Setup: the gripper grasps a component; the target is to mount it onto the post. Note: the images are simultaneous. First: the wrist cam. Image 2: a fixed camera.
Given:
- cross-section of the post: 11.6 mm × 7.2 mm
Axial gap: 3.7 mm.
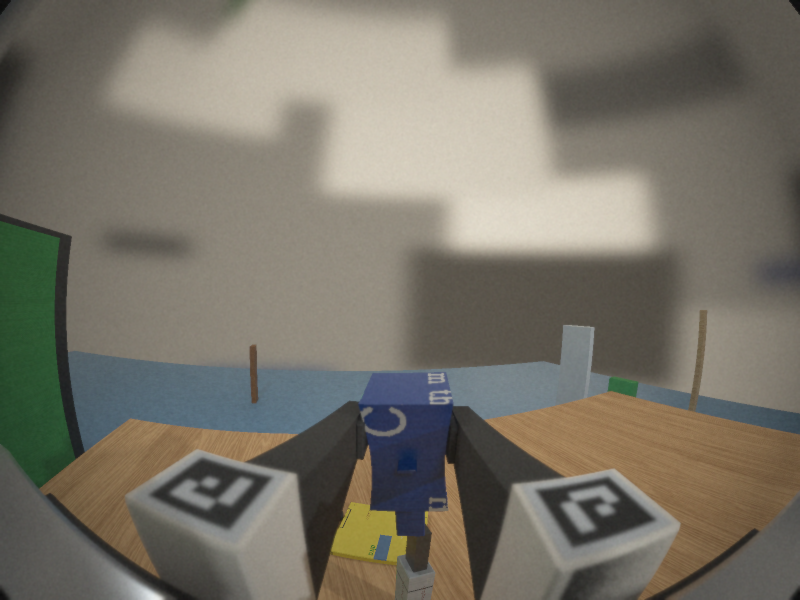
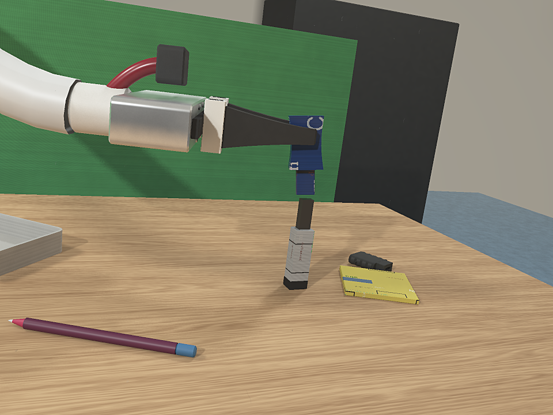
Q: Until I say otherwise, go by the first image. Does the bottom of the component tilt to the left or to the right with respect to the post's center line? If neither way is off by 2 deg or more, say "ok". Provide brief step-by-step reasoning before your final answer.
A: Bottom at (411, 523)
50 mm back along its center line: (409, 435)
If it were straight, that would be at (418, 429)
The difference has a component of 8.1 px to the left
At about 2.59 px/mm, that's 8.1 / 2.59 = 3.1 mm
Its top leans asin(3.1 / 50) = 4° that way, so its bottom points to the right
Final answer: right
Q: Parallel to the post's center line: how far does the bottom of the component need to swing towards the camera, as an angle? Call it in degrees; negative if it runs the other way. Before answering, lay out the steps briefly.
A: If it were straight, the component would be seen about 49° from end-on
It's seen about 42° from end-on
Its top leans 49 - 42 = 7° nearer to the camera, so its bottom points further from the camera
Final answer: +7
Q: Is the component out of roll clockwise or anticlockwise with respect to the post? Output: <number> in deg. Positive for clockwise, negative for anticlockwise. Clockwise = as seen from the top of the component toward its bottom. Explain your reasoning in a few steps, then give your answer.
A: Across its bottom, its midline runs from (397, 523) to (424, 523)
Matched to the post, that would run from (398, 527) to (423, 520)
So it's rolled about 23° clockwise
Final answer: +23
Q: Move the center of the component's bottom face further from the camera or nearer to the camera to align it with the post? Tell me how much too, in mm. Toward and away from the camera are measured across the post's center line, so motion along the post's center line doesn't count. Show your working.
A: The first image: bottom at (411, 523), post at (419, 527)
The second image: bottom at (305, 193), post at (306, 199)
Let g be the gap along the axis, d the offset away from the first image's camera, and s the offset to the right in the first image
s ≈ -4.0 mm
In the first image it looks 1.5 mm out along the axis: 0.75 g + 0.66 d + 0.01 s = 1.5
In the second image it looks -2.2 mm across the axis (right is positive): 1.0 d + 0.07 s = -2.2
Solving: g = 3.7 mm, d = -1.9 mm
Final answer: 1.9 mm further
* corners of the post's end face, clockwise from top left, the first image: (408, 521), (422, 518), (431, 532), (417, 536)
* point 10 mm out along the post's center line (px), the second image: (308, 188)
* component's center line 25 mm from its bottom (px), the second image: (305, 166)
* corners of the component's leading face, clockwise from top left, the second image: (295, 192), (313, 192), (314, 194), (296, 194)
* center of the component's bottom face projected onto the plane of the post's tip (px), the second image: (304, 197)
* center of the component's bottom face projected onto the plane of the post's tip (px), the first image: (410, 529)
